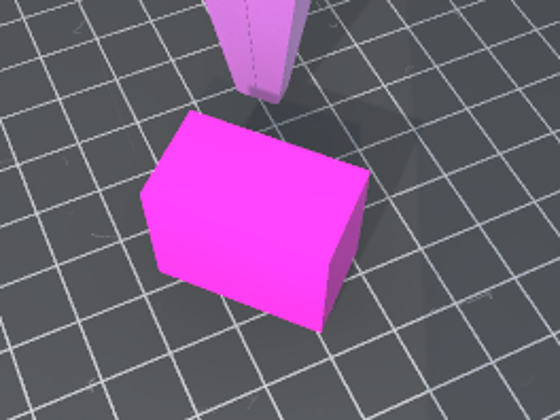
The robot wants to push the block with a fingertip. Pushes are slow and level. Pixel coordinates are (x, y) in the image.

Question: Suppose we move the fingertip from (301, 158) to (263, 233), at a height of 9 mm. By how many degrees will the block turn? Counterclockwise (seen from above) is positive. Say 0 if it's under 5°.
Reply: 0

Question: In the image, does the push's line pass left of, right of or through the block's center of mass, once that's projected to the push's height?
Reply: Through it

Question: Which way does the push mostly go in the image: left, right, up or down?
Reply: down
